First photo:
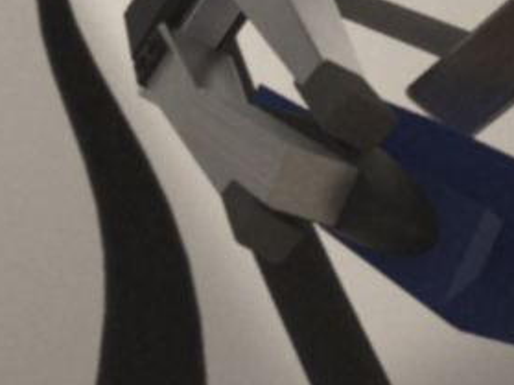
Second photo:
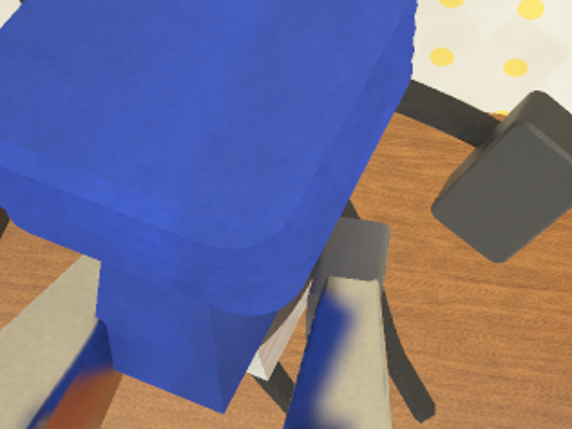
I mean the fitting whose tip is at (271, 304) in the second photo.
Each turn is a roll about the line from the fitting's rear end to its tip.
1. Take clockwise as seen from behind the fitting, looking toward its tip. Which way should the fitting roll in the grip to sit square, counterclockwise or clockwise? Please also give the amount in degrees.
Counterclockwise, 15°
